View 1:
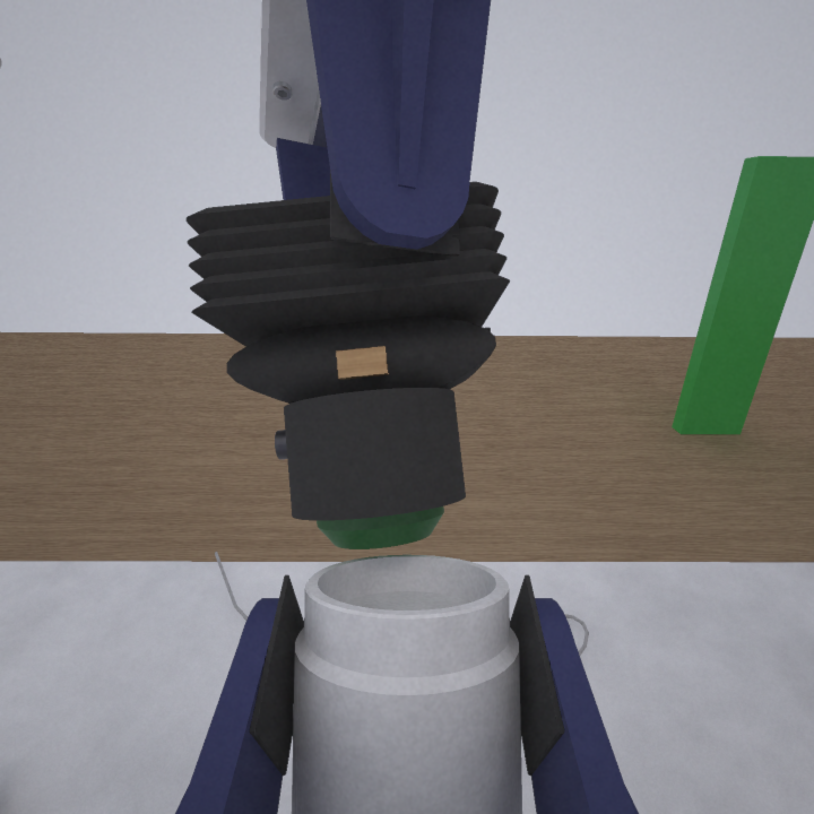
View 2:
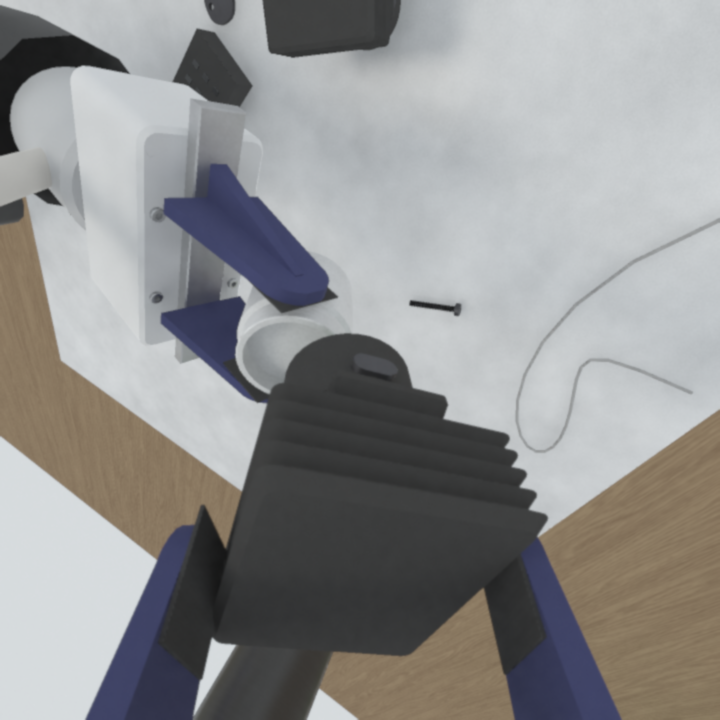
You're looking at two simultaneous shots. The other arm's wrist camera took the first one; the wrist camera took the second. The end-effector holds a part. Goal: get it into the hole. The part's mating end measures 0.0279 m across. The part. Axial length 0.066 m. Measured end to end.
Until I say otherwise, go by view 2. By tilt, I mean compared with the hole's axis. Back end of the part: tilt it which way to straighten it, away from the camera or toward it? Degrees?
Away from the camera, 6°
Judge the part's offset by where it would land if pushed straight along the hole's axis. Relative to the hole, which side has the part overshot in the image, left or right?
Right
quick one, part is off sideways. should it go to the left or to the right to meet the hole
to the left
